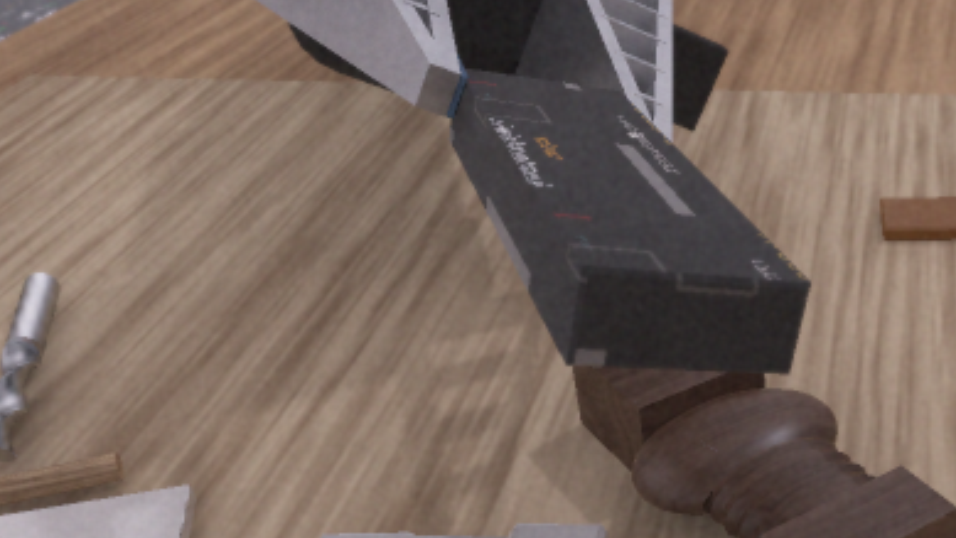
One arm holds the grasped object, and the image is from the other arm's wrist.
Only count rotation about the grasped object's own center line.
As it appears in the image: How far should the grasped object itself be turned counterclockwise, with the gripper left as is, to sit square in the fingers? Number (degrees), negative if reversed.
-12.9
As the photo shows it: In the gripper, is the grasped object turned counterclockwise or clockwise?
counterclockwise
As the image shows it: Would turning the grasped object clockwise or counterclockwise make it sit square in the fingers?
clockwise
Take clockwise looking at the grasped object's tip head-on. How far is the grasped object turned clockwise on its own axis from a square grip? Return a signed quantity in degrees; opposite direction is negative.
-12.9
